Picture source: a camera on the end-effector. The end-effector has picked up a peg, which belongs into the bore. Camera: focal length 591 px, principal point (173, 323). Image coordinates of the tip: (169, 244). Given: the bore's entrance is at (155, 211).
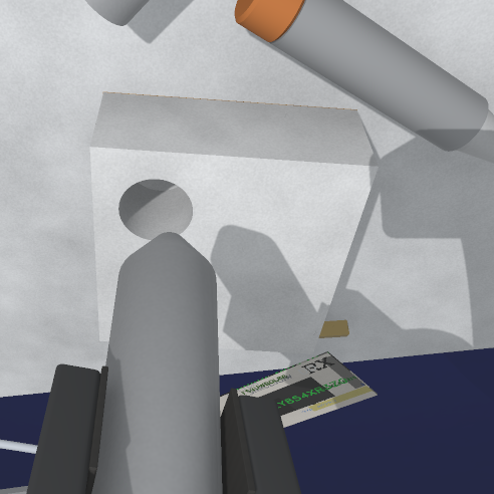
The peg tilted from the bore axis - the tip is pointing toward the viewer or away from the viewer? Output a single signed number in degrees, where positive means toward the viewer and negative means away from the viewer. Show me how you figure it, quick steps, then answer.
Tip at (169, 244)
50 mm back along its center line: (159, 422)
If it were straight, that would be at (159, 422)
The difference has a component of 0.0 px away from the viewer
At about 3.19 px/mm, that's 0.0 / 3.19 = 0.0 mm
Its back end leans asin(0.0 / 50) = 0° that way
So: 0
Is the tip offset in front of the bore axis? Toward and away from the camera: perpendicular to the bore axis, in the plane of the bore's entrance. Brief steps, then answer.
Tip at (169, 244), bore at (155, 211)
Gap along the axis ≈ 44.4 mm
Pushed straight in, it lands at (175, 147)
Its miss has a component of 64.8 px toward the viewer
Scale that way ≈ 2.86 px/mm
Offset = 64.8 / 2.86 = 22.7 mm
So: yes
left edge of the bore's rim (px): (118, 208)
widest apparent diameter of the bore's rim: 74 px
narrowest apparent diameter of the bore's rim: 61 px
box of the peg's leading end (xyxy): [153, 232, 185, 257]
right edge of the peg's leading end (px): (185, 246)
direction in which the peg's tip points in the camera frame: [0.03, -0.72, 0.69]
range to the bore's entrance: 19.0 cm
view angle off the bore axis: 36°
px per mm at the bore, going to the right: 3.2
